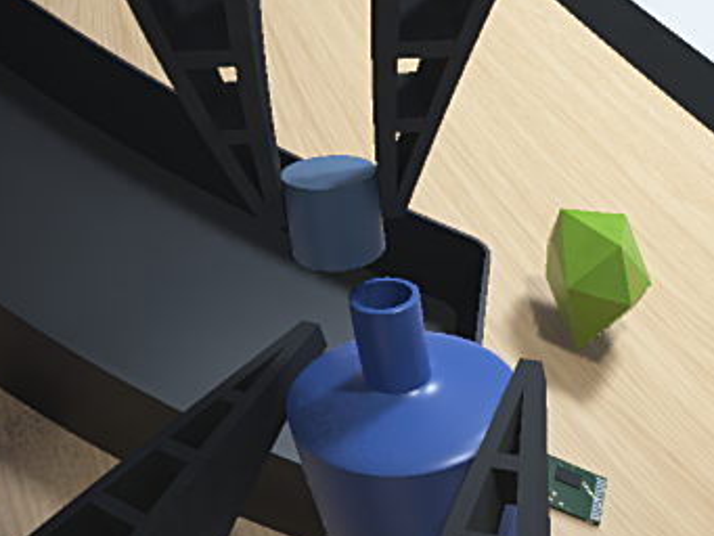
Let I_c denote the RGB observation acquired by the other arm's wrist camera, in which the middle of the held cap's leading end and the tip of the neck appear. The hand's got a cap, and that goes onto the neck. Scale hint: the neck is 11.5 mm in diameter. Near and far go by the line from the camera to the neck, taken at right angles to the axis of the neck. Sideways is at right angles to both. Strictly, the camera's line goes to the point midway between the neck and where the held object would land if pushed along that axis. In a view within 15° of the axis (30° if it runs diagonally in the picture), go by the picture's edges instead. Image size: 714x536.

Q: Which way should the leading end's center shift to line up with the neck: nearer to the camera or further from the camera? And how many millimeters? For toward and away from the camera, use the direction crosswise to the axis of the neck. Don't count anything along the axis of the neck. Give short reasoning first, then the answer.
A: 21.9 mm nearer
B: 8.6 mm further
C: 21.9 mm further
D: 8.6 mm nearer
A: Leading end at (339, 250), neck at (383, 294)
Gap along the axis ≈ 4.2 mm
Pushed straight on, it lands at (343, 273)
Its miss has a component of 25.1 px further from the camera
Scale that way ≈ 2.92 px/mm
Offset = 25.1 / 2.92 = 8.6 mm
Final answer: D

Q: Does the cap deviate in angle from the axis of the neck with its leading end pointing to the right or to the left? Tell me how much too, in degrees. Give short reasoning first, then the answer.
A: Leading end at (339, 250)
10 mm back along its center line: (331, 192)
If it were straight, that would be at (331, 192)
The difference has a component of 0.4 px to the left
At about 6.07 px/mm, that's 0.4 / 6.07 = 0.1 mm
Its back end leans asin(0.1 / 10) = 1° that way, so its leading end points to the right
Final answer: Right, 1 degree

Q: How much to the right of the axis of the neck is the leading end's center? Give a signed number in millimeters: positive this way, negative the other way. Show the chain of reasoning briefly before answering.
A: Leading end at (339, 250), neck at (383, 294)
Gap along the axis ≈ 4.2 mm
Pushed straight on, it lands at (343, 273)
Its miss has a component of 36.0 px to the left
Scale that way ≈ 6.02 px/mm
Offset = 36.0 / 6.02 = 6.0 mm
Final answer: -6.0

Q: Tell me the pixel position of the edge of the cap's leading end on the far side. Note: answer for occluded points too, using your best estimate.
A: (337, 230)

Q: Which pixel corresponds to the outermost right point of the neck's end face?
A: (418, 290)

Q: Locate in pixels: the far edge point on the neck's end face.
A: (379, 277)

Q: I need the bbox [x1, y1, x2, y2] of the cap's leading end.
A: [294, 230, 385, 272]

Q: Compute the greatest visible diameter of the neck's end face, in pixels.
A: 72 px

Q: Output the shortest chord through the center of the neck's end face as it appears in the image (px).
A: 36 px

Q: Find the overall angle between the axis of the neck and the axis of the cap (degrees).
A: 1 degree
